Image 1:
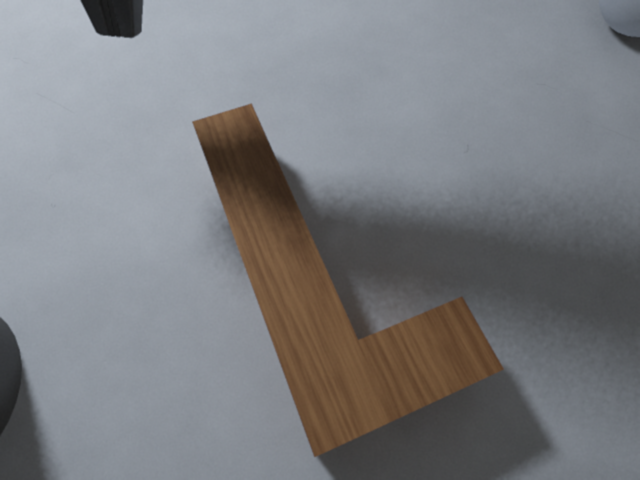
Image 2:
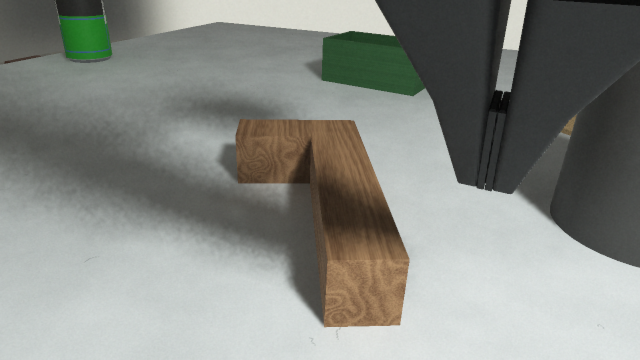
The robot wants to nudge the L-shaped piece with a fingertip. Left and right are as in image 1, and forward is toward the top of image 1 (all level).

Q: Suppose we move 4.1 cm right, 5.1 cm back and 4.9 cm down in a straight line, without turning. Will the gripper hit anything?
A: Yes
